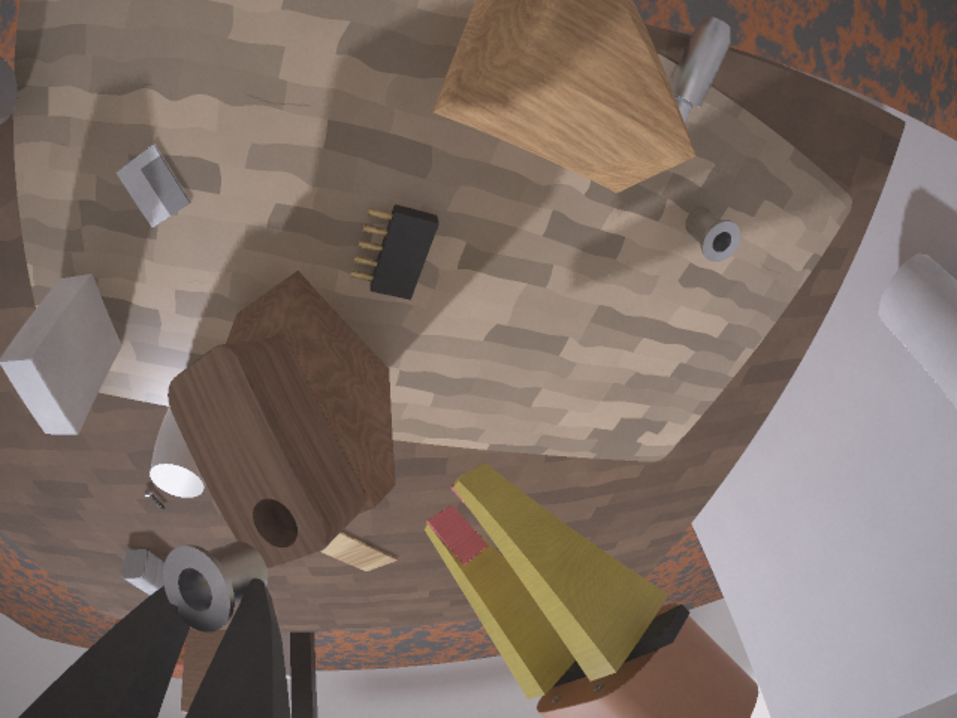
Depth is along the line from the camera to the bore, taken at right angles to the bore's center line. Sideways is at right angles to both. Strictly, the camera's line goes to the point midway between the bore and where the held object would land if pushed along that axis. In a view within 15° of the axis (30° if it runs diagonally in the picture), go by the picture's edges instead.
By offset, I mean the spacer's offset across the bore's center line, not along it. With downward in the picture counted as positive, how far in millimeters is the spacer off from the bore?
+5 mm
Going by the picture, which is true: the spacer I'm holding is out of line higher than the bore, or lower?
lower
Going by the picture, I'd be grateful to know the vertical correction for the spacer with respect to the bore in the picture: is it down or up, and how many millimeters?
Up, 5 mm
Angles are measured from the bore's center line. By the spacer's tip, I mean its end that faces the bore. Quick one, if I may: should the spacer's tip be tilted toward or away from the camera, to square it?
Toward
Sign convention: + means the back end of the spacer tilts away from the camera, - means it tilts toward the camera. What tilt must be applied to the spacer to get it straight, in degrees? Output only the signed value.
+11
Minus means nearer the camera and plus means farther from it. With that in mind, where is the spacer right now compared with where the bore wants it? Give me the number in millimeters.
-6 mm
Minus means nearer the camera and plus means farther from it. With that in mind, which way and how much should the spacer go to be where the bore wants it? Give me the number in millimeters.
+6 mm
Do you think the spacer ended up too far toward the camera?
Yes
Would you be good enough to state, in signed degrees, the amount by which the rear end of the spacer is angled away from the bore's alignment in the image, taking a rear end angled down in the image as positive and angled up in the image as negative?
-10°
